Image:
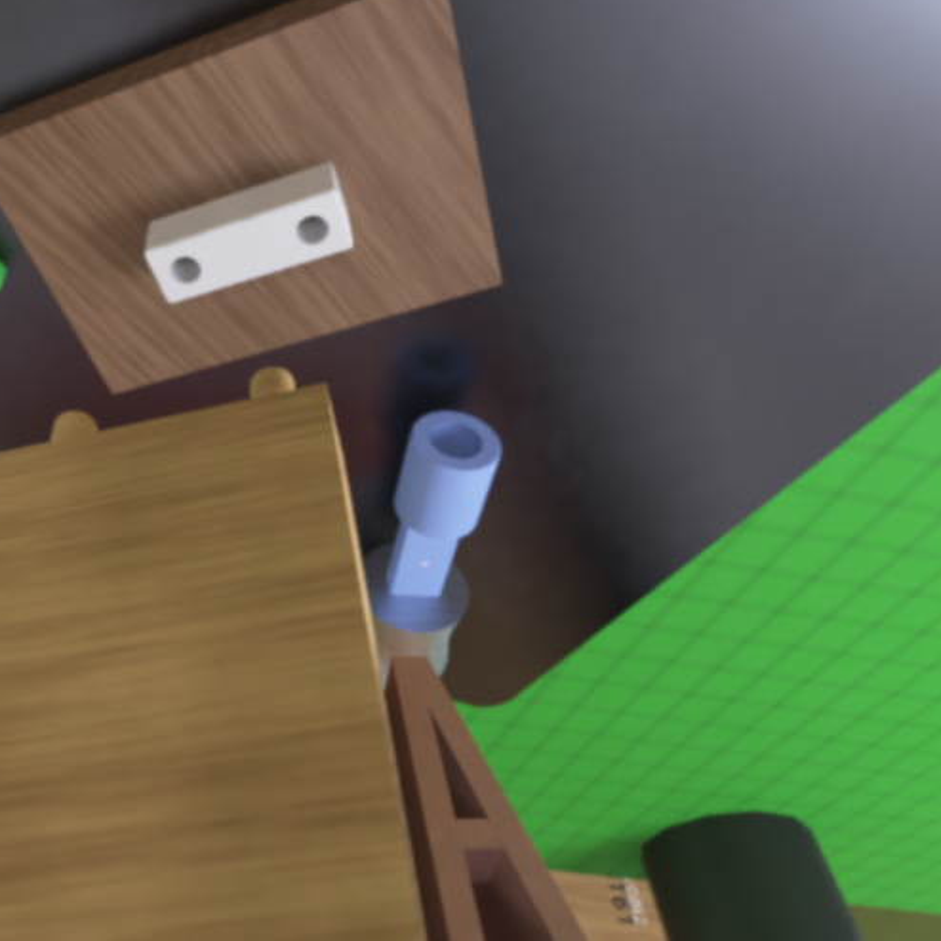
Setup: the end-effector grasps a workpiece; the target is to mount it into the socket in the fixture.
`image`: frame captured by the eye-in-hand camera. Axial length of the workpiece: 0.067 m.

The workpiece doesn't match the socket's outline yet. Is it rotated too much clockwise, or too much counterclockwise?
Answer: It's rotated too much clockwise.
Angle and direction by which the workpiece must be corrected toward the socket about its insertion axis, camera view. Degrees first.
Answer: 6° counterclockwise
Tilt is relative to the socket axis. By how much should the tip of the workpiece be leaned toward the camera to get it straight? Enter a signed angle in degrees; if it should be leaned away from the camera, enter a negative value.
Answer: 4°
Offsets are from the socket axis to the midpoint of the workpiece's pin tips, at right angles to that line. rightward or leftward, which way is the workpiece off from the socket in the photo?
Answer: leftward
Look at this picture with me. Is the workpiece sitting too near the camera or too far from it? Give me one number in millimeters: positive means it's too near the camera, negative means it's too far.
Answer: +15 mm
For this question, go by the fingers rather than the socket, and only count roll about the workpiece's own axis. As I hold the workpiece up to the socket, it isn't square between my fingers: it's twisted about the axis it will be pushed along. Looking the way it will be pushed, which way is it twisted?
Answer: Counterclockwise
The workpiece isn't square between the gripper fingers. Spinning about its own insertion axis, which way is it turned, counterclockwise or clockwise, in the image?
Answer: counterclockwise
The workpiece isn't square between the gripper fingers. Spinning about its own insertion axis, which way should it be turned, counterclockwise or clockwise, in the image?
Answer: clockwise
